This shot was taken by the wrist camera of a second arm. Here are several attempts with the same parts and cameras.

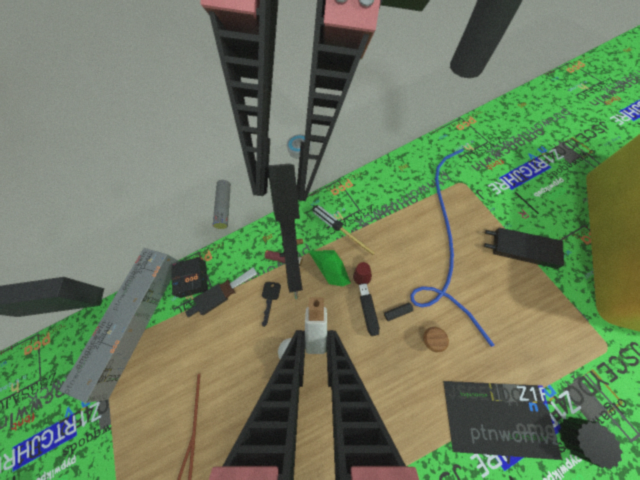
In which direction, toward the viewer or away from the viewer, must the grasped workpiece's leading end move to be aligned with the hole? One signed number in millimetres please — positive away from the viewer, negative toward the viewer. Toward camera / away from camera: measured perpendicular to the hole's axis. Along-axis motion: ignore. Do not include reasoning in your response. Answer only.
-6

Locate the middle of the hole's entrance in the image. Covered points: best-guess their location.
[316, 303]

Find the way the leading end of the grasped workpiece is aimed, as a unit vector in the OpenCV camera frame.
[0.08, 0.94, 0.33]

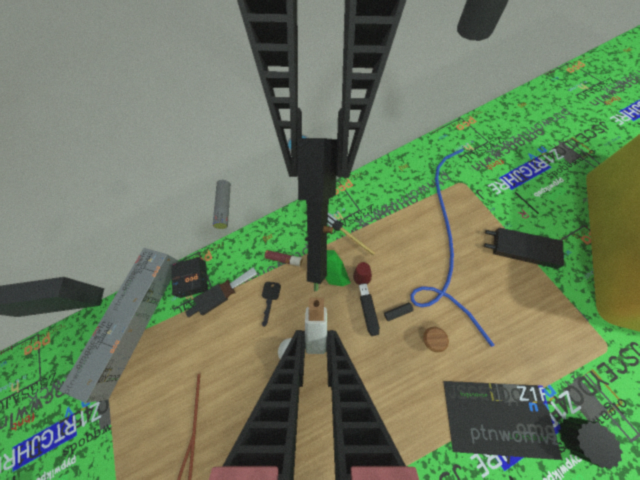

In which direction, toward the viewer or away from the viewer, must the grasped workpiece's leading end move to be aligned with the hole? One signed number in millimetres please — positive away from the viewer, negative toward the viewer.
4

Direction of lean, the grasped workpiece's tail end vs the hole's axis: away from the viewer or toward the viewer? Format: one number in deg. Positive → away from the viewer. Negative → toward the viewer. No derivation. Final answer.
0

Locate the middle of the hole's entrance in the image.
[316, 303]

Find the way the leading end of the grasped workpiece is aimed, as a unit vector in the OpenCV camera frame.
[-0.01, 0.94, 0.33]

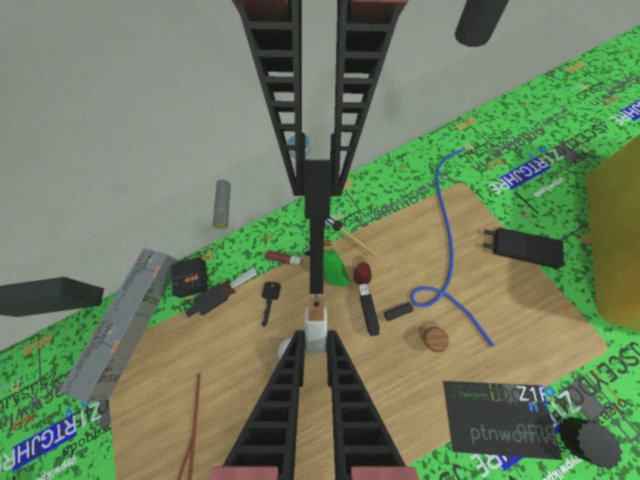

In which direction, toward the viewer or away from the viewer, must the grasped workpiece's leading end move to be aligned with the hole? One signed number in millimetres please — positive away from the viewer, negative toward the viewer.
0

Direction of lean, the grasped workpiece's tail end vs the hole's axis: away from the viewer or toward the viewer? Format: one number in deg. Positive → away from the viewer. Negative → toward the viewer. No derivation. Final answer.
0

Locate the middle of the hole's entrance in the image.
[316, 303]

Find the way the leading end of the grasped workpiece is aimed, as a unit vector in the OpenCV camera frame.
[-0.01, 0.94, 0.33]

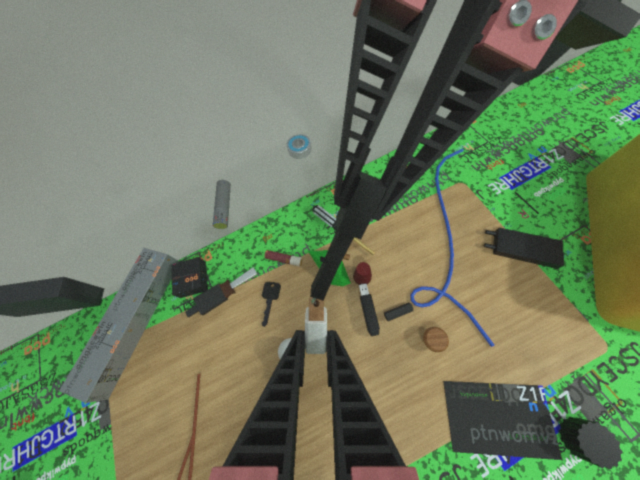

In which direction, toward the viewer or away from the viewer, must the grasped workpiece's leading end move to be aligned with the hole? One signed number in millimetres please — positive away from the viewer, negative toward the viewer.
-1

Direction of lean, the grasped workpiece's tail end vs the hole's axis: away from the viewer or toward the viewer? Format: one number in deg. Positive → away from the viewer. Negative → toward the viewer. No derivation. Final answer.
-7

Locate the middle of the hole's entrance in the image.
[316, 303]

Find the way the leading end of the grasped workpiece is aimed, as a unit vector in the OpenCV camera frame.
[-0.36, 0.84, 0.41]

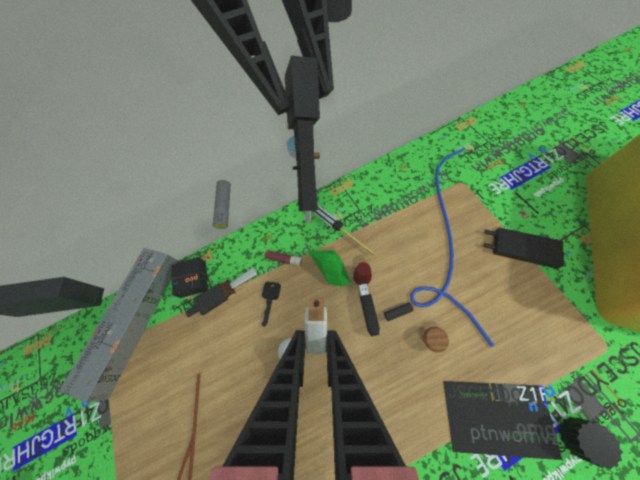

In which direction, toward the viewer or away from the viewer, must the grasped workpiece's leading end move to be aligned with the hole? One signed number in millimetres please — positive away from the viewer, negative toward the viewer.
-1

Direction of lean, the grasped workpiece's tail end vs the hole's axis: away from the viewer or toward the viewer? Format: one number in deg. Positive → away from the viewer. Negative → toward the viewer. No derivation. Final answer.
13

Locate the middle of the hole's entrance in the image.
[316, 303]

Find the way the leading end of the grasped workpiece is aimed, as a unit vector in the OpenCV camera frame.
[0.05, 0.99, 0.10]

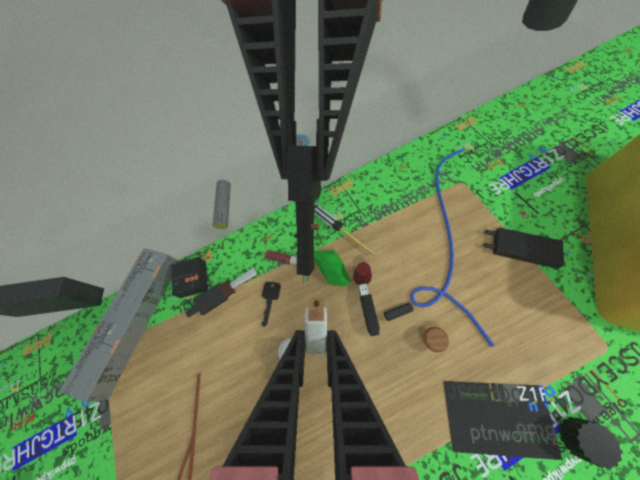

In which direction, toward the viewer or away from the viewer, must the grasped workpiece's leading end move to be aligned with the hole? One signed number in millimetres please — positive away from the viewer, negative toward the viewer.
-8

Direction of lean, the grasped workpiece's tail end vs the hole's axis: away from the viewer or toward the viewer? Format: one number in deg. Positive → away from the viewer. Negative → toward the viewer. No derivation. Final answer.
0

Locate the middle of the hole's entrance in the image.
[316, 303]

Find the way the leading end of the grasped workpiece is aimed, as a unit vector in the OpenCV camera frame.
[-0.01, 0.94, 0.33]

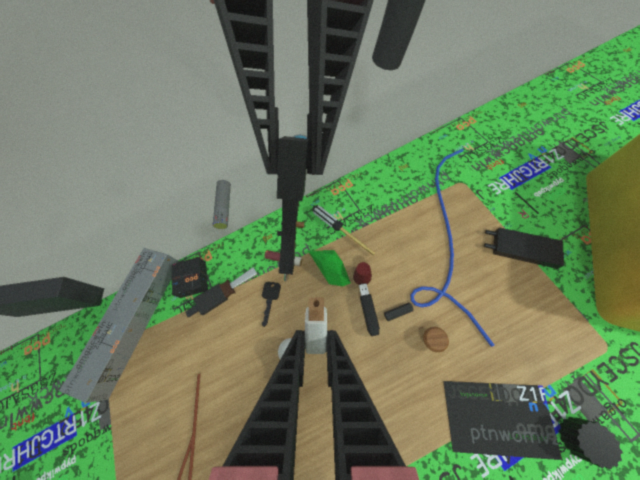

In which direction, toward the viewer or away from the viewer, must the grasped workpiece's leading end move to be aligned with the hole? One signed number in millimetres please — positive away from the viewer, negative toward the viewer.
-5

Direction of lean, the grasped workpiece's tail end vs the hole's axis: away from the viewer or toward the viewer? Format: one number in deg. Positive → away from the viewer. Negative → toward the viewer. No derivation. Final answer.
-6

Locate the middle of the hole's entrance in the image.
[316, 303]

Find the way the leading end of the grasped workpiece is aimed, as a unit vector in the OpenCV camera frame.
[-0.11, 0.90, 0.41]

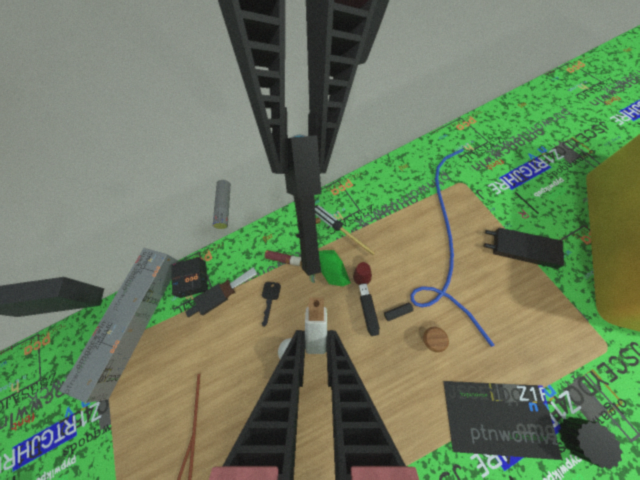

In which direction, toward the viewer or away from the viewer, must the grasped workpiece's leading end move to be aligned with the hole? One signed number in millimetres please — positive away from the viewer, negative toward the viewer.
-2

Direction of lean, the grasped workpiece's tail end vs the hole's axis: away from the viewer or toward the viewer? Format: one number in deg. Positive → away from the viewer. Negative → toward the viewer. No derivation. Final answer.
0

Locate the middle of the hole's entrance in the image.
[316, 303]

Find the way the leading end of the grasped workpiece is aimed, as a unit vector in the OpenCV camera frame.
[0.08, 0.94, 0.34]
